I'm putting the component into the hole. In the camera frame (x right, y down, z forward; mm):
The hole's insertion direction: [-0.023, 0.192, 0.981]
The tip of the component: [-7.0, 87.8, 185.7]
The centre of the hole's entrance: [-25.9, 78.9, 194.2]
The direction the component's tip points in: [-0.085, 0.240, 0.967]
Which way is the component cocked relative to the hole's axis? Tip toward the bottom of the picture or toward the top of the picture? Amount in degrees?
down, 3°
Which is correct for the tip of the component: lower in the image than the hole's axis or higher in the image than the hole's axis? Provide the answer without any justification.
lower
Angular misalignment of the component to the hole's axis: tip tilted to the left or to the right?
left
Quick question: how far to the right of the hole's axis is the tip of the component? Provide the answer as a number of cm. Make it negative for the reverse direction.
1.87
